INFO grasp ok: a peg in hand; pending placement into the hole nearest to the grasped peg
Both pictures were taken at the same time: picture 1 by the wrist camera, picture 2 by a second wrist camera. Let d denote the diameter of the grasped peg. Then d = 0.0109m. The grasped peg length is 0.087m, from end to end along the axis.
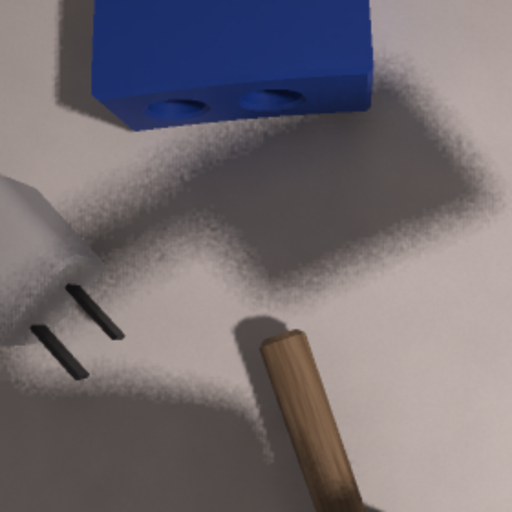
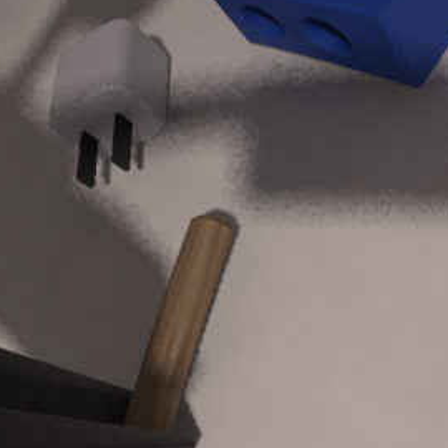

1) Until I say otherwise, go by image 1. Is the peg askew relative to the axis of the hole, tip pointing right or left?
Left
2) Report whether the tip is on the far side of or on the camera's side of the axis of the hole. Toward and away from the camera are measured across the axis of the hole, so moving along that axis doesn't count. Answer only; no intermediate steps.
Far side
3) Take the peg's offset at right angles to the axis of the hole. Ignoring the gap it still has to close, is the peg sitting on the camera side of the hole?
No
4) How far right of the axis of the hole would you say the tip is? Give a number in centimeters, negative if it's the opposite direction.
-0.06
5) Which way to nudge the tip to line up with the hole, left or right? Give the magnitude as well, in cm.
0.06 cm right
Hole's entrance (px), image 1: (272, 100)
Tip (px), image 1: (280, 334)
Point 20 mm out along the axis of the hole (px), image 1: (275, 187)
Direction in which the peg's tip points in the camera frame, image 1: [-0.32, -0.94, -0.10]
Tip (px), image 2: (214, 221)
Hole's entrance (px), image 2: (325, 36)
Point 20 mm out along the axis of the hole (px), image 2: (279, 99)
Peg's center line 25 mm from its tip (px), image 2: (179, 321)
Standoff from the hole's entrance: 5.19 cm
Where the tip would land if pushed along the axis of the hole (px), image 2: (331, 50)
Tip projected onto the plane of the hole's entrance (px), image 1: (269, 108)
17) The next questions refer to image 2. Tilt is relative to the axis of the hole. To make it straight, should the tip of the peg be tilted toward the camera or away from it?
The tip should be tilted 10.8° toward the camera.
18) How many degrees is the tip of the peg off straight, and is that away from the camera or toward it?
10.8°, away from the camera
